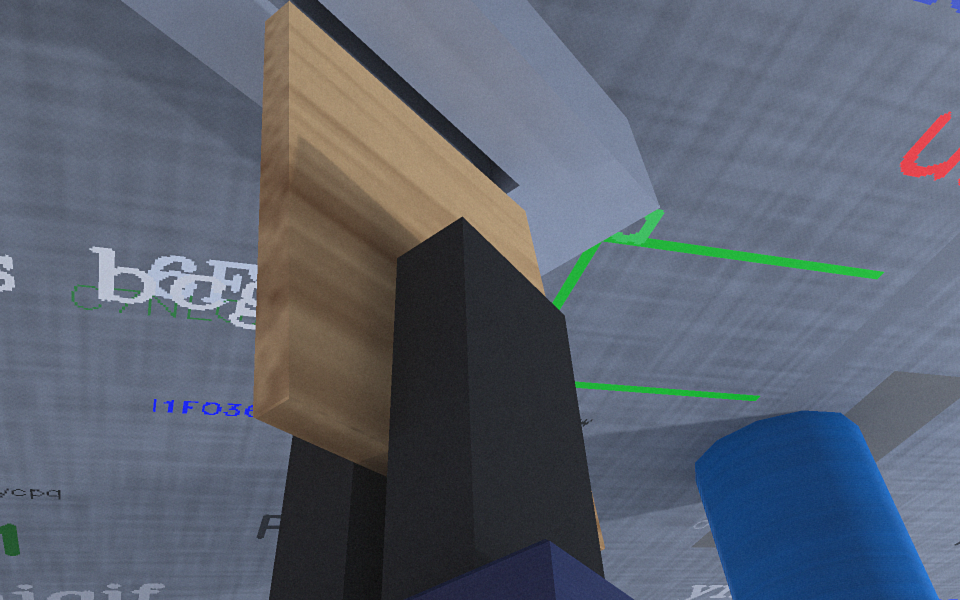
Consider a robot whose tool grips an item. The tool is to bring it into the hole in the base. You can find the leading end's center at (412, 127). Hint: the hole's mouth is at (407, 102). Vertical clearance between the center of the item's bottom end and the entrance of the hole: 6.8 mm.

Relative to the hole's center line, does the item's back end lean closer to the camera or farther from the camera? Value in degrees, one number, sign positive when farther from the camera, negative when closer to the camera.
0

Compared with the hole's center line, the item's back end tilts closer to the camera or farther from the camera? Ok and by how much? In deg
0°

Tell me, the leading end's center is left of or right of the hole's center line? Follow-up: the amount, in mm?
0 mm

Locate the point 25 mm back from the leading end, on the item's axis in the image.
(426, 235)

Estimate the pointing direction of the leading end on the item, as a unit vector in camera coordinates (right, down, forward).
[-0.14, -0.77, 0.62]

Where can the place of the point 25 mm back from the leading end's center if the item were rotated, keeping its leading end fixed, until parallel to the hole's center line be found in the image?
(426, 236)

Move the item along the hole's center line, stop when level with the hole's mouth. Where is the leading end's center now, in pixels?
(408, 102)

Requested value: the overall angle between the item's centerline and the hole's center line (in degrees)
0°
